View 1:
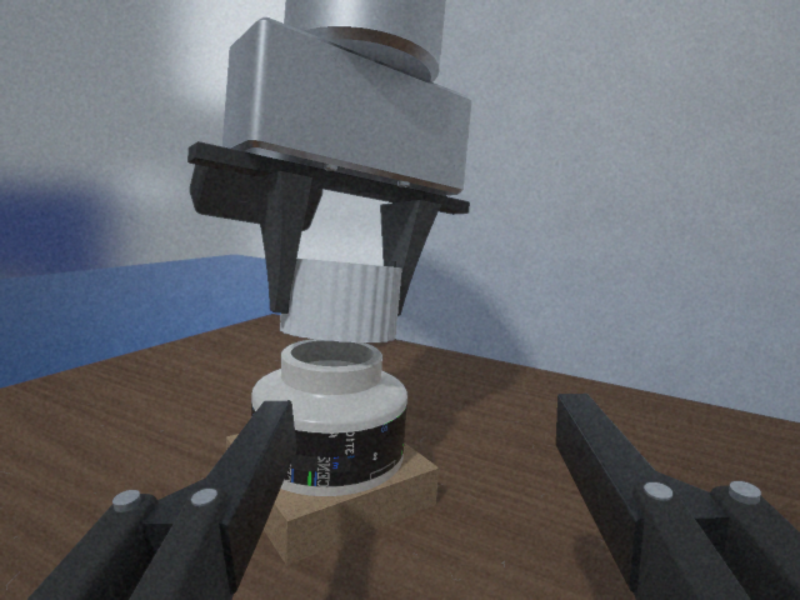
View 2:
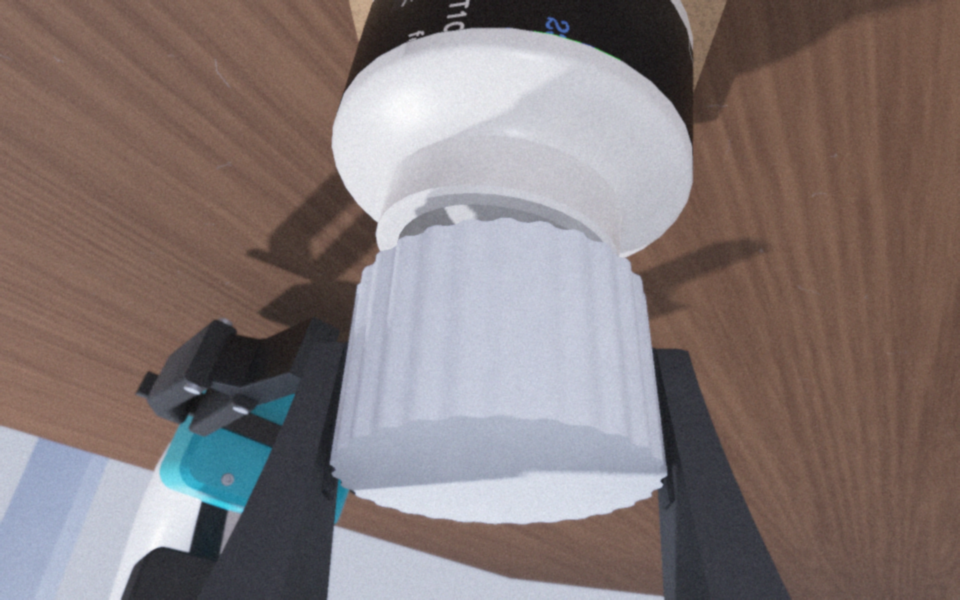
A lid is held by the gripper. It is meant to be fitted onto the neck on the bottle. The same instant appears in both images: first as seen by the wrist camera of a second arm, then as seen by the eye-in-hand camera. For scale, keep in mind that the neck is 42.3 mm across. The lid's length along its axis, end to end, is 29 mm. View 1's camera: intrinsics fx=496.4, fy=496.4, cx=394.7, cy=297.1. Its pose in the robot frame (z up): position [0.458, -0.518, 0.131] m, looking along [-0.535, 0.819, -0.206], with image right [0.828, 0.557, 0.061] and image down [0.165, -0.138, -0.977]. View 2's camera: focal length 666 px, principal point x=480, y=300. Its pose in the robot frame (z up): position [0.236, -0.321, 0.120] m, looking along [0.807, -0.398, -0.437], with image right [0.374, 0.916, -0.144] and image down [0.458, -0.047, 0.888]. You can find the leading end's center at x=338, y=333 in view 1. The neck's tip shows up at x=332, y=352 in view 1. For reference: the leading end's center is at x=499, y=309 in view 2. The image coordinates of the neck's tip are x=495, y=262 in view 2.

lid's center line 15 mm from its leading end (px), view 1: x=341, y=297
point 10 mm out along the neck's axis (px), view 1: x=333, y=329
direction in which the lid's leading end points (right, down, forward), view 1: [-0.09, 0.99, 0.05]
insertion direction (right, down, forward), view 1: [-0.06, 0.98, 0.21]
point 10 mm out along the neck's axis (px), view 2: x=487, y=313
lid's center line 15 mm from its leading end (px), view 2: x=498, y=390
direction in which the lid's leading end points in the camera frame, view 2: [0.03, -0.84, 0.54]
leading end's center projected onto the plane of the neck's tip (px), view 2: x=506, y=266
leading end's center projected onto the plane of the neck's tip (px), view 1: x=337, y=352
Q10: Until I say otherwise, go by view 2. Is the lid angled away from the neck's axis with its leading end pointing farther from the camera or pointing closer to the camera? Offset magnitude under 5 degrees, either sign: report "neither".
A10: farther
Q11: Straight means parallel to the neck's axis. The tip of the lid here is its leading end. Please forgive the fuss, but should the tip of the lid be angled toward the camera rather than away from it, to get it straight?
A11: Yes
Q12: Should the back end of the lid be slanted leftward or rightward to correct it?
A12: It should be slanted leftward.
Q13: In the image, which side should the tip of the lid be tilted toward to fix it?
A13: Right
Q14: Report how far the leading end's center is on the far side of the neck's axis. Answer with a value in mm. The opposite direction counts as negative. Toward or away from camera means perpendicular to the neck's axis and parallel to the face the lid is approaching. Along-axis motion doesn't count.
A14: 0.8
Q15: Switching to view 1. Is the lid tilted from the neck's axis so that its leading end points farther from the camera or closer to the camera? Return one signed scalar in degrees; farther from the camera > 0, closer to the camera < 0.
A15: -9
